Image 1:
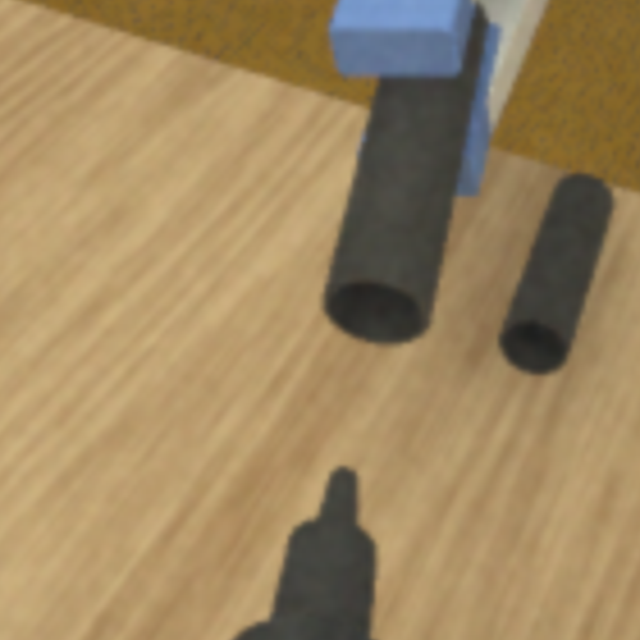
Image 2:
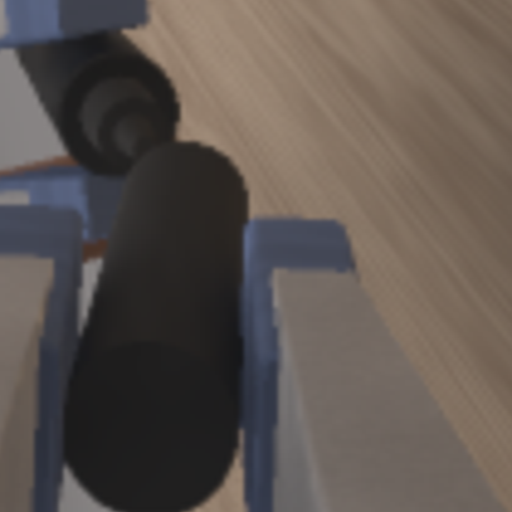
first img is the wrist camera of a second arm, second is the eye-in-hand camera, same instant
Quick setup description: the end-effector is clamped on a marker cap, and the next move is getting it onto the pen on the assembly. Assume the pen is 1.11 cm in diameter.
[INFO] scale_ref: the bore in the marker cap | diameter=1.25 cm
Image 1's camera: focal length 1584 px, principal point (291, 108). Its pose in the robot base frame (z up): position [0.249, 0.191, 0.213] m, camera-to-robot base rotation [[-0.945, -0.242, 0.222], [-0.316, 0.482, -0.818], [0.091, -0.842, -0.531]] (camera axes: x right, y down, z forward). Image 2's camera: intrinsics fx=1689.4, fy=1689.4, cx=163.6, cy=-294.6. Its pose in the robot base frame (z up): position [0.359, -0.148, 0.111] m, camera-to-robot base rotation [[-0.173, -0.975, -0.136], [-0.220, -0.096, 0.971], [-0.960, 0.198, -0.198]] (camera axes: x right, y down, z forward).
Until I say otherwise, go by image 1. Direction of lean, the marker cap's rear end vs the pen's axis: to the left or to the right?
right
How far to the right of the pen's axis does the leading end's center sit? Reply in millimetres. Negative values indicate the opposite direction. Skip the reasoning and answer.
+0.7
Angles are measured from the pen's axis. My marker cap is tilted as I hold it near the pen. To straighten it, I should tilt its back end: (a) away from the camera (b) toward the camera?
a
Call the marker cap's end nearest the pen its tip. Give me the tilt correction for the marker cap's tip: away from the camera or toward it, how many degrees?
Toward the camera, 13.6°
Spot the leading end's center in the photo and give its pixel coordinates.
(376, 313)
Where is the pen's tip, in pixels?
(344, 477)
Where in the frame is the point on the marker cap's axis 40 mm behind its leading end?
(424, 95)
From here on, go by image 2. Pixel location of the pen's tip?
(145, 149)
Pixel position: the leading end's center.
(185, 203)
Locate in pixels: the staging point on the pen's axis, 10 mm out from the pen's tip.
(156, 164)
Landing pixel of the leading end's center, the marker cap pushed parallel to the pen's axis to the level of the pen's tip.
(147, 153)
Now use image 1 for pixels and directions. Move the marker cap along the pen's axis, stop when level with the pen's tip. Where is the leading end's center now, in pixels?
(349, 479)
